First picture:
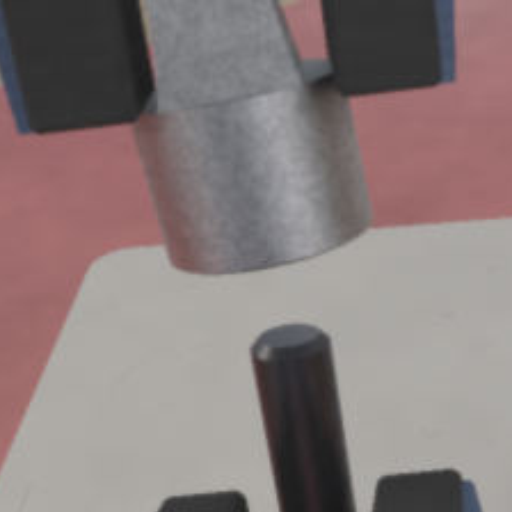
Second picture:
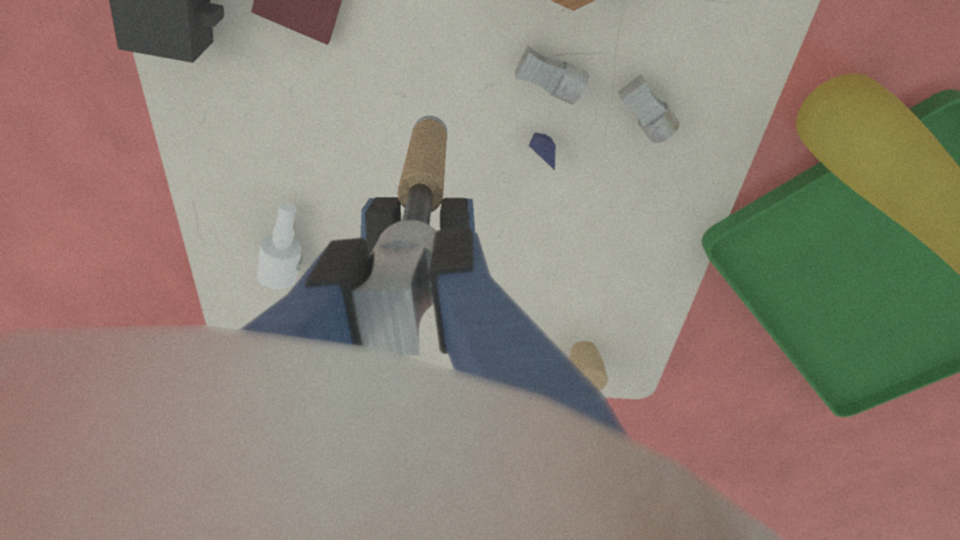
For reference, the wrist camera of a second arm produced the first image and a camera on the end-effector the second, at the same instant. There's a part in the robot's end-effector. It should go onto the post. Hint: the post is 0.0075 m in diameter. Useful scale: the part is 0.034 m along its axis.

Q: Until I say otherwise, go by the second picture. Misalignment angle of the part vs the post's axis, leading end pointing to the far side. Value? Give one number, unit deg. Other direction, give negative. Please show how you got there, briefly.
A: Leading end at [412, 254]
30 mm back along its center line: [390, 314]
If it were straight, that would be at [402, 320]
The difference has a component of 4.0 px to the near side
At about 4.19 px/mm, that's 4.0 / 4.19 = 1.0 mm
Its tail end leans asin(1.0 / 30) = 2° that way, so its leading end points to the far side
=> 2
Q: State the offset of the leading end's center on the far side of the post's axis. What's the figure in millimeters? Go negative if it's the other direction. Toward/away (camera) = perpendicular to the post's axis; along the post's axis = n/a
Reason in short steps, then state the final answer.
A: The second picture: leading end at [412, 254], post at [414, 233]
The first picture: leading end at [272, 241], post at [288, 335]
Let g be the gap along the axis, d the offset away from the second picture's camera, and s the offset to the right in the second picture
s ≈ 0.4 mm
In the second picture it looks 5.1 mm out along the axis: 0.42 g + 0.91 d = 5.1
In the first picture it looks 8.1 mm out along the axis: 0.94 g - 0.33 d - 0.11 s = 8.1
Solving: g = 9.1 mm, d = 1.4 mm
=> 1.4
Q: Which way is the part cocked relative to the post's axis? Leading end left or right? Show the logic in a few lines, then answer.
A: Leading end at [412, 254]
30 mm back along its center line: [390, 314]
If it were straight, that would be at [402, 320]
The difference has a component of 13.2 px left
At about 4.99 px/mm, that's 13.2 / 4.99 = 2.6 mm
Its tail end leans asin(2.6 / 30) = 5° that way, so its leading end points right
=> Right
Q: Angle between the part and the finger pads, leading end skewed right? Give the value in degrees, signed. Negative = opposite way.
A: 4
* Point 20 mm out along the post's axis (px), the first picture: [250, 108]
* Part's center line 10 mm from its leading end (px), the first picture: [243, 123]
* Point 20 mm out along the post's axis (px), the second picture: [408, 269]
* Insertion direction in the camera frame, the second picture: [-0.03, -0.47, 0.88]
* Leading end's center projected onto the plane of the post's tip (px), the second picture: [415, 238]
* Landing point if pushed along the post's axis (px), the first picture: [289, 340]
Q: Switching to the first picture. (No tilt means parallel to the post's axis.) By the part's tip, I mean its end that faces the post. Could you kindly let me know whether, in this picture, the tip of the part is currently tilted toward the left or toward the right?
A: The tip is tilted toward the right.
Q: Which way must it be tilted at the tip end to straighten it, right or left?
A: left
